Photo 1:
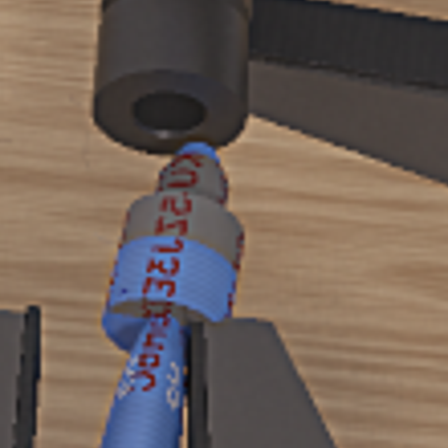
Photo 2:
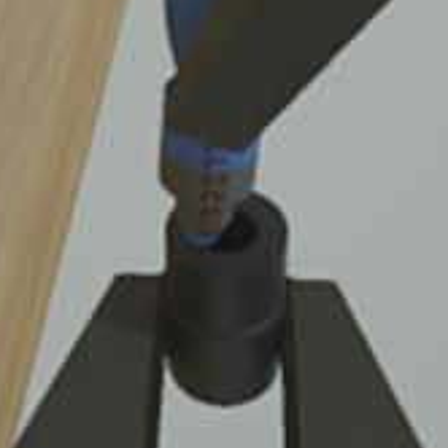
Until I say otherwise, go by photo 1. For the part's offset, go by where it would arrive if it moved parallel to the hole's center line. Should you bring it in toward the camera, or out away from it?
In toward the camera
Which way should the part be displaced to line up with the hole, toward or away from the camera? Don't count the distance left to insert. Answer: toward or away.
toward
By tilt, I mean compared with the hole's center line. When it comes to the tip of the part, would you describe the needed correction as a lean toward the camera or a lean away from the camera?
Toward
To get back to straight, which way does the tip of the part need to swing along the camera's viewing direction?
Toward the camera
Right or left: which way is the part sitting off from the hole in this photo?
right
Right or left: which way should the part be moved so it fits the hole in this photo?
left
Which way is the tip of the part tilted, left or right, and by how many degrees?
Right, 7 degrees
